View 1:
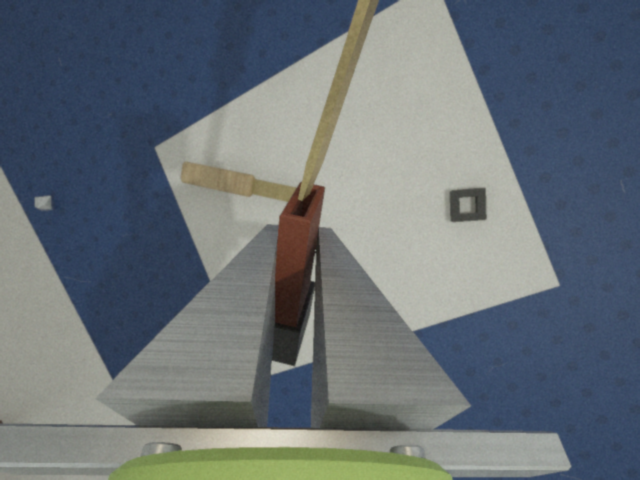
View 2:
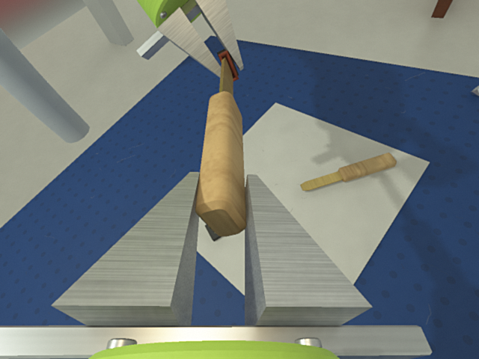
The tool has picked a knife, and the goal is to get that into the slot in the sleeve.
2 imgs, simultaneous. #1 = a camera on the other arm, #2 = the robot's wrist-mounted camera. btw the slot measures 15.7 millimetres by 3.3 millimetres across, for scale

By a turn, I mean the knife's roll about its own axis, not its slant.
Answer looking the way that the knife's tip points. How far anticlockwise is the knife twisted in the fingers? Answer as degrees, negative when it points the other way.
26
